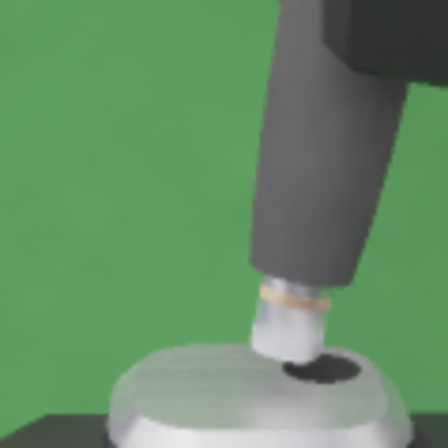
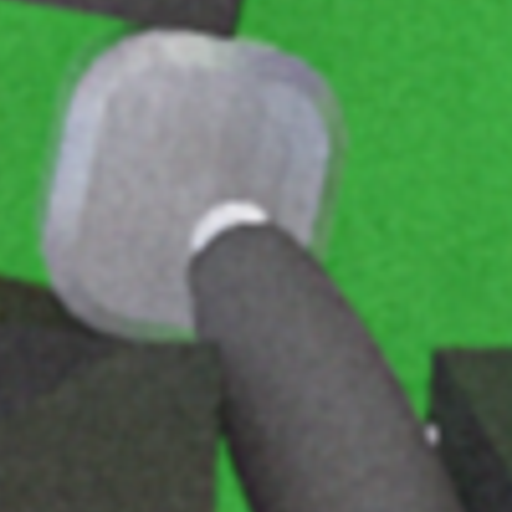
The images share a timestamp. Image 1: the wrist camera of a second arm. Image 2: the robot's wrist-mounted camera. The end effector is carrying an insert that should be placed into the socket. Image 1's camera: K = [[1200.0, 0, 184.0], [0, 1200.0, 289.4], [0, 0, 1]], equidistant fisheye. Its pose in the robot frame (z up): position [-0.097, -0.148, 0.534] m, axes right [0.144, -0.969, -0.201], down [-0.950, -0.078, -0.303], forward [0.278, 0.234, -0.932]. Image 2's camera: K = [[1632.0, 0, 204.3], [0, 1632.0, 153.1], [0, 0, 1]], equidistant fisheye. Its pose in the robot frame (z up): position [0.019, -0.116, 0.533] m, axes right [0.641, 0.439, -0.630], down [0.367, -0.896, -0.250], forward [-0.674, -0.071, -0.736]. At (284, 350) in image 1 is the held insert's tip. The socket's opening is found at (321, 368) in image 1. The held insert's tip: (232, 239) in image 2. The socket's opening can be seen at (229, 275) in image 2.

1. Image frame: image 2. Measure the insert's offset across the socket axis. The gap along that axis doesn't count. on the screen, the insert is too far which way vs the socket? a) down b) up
b
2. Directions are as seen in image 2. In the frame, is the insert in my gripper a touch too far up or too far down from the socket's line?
up
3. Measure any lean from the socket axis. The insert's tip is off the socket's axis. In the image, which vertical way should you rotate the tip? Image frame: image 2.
Down
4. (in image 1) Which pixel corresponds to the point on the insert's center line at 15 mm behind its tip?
(316, 194)
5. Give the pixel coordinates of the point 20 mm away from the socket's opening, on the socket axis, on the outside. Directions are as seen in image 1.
(329, 160)
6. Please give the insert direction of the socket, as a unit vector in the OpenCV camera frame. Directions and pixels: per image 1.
[0.00, 0.95, 0.31]
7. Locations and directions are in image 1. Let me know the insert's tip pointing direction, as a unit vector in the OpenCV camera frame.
[-0.17, 0.95, 0.28]
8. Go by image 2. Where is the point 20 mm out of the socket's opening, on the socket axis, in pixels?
(274, 335)
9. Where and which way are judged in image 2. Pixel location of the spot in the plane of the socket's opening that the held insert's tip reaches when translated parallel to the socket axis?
(228, 233)
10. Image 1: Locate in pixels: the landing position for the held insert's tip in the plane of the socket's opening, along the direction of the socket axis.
(283, 371)
